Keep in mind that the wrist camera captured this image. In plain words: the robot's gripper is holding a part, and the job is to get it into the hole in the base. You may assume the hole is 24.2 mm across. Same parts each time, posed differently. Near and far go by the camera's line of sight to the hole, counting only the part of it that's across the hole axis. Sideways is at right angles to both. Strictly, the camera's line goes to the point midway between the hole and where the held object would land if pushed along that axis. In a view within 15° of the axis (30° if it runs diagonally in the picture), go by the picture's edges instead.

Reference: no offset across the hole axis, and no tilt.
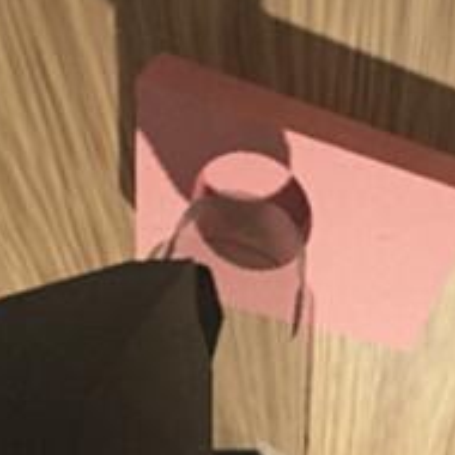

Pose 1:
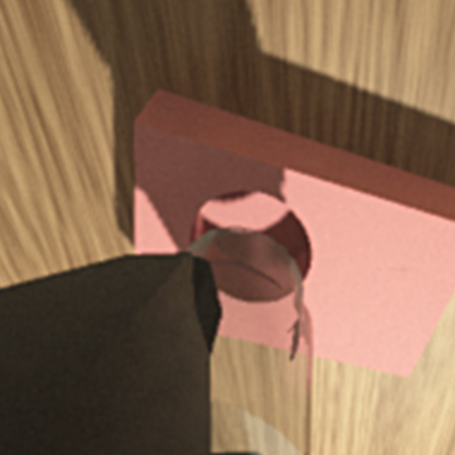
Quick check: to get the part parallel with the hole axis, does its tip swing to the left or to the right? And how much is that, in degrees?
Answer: Left, 3 deg
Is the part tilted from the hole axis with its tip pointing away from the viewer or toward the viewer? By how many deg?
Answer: Away, 9 deg

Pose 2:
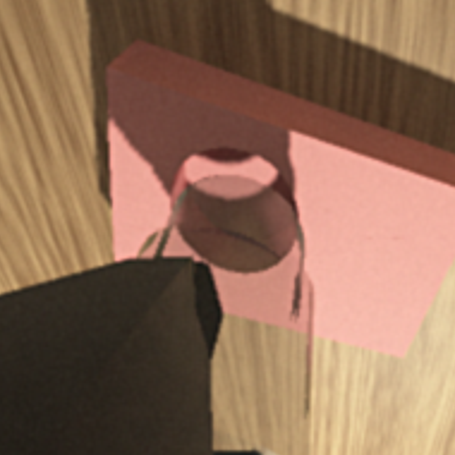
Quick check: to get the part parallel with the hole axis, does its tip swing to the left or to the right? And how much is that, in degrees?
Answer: Right, 2 deg
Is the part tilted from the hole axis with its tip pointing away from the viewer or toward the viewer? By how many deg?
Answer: Toward, 3 deg

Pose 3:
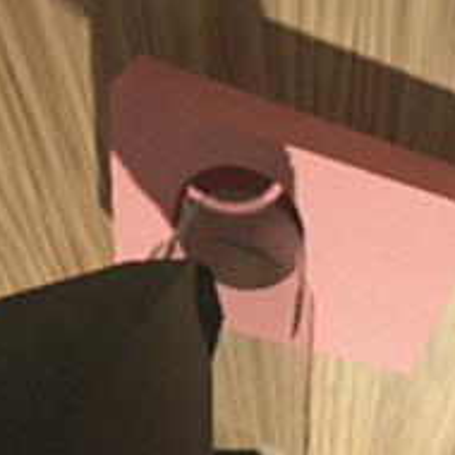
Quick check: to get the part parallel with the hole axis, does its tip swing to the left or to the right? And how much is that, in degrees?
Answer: 0 deg
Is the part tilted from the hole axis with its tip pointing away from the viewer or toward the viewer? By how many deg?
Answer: 0 deg

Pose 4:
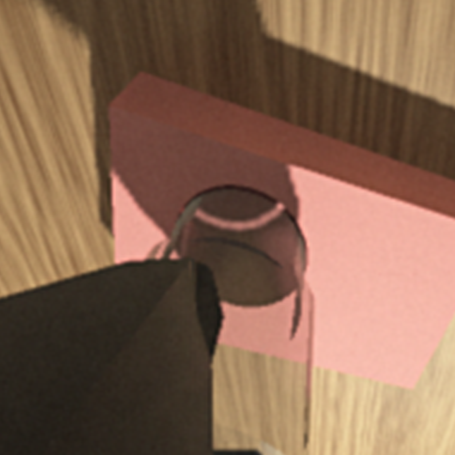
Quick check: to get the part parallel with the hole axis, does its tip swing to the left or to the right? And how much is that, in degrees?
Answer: 0 deg
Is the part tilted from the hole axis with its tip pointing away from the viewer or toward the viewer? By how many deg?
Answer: 0 deg

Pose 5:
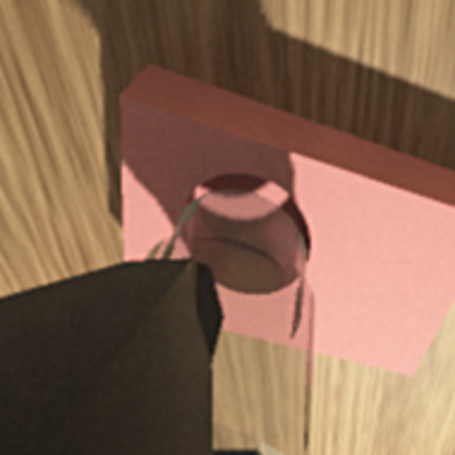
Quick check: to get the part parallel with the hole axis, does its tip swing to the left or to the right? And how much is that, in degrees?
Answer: 0 deg
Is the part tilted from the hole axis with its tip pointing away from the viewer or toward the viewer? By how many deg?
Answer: 0 deg

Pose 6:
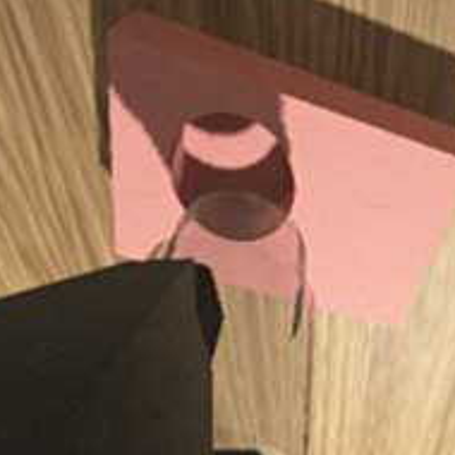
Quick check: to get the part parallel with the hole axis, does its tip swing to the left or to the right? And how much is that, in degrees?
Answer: 0 deg
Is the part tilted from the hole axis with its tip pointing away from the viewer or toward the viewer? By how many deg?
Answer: 0 deg

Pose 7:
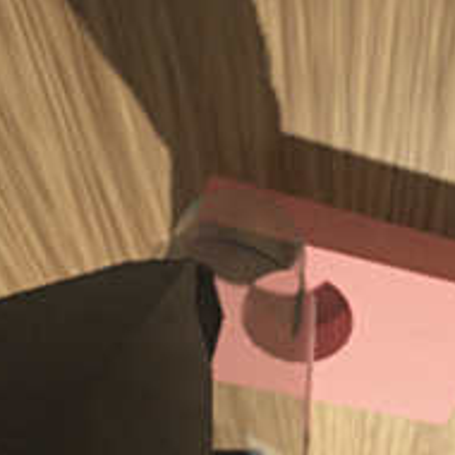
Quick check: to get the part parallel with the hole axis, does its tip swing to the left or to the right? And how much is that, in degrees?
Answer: Right, 1 deg
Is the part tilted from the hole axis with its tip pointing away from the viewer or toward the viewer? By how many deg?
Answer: Away, 1 deg
